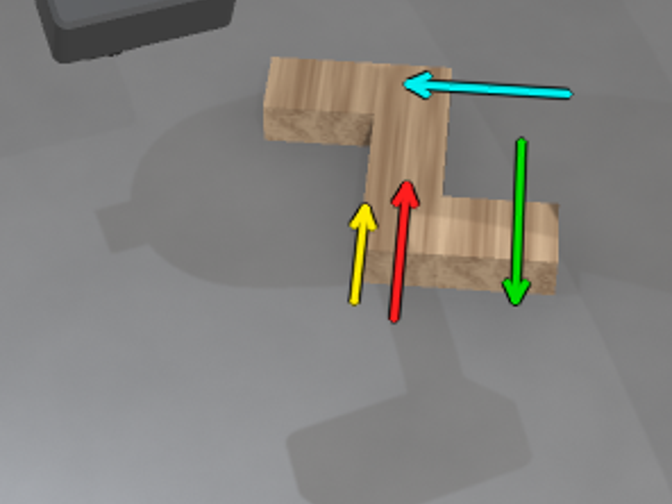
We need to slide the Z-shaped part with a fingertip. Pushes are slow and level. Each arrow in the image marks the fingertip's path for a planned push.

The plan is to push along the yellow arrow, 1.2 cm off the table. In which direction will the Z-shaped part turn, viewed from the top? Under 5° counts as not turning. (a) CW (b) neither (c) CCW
a
